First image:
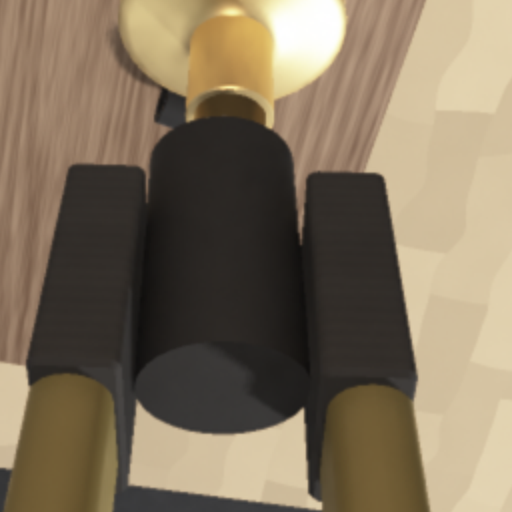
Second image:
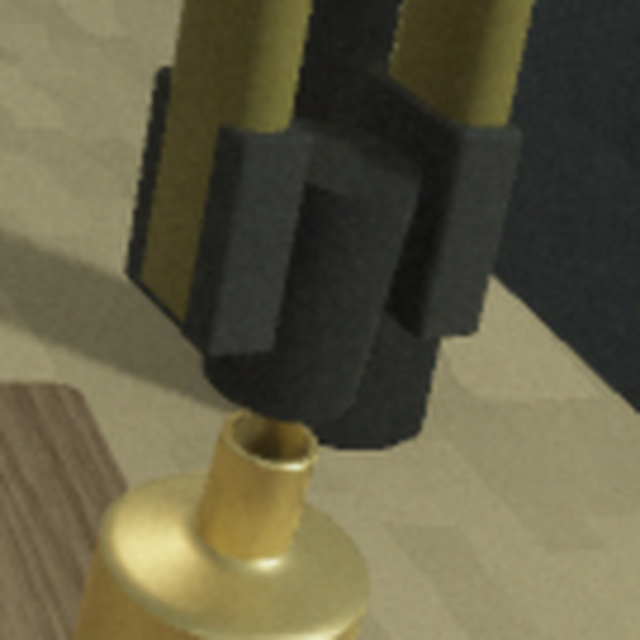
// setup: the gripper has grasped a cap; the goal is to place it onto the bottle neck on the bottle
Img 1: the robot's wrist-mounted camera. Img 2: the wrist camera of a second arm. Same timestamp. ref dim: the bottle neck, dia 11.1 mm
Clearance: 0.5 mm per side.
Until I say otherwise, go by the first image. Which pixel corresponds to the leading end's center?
(221, 163)
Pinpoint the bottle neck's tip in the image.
(229, 118)
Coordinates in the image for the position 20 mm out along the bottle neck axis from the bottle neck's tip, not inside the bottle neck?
(226, 261)
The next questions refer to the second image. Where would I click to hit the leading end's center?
(276, 380)
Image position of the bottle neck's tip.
(270, 437)
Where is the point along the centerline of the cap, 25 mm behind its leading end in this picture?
(337, 175)
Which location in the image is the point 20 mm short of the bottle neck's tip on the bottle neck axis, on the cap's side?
(313, 281)
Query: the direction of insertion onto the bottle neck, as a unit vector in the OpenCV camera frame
[-0.14, 0.85, 0.50]
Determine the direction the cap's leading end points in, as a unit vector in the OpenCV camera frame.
[-0.17, 0.86, 0.49]
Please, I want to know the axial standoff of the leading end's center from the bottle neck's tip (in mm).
7 mm
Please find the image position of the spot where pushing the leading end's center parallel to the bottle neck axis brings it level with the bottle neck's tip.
(261, 435)
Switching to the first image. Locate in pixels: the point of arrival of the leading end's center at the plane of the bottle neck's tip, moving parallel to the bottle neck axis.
(222, 116)
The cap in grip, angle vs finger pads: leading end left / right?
left
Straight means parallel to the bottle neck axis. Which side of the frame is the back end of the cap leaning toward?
Right
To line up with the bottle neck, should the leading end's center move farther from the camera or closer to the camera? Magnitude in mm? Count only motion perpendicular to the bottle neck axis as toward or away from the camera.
0 mm
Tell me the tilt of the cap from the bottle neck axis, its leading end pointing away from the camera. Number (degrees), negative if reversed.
0
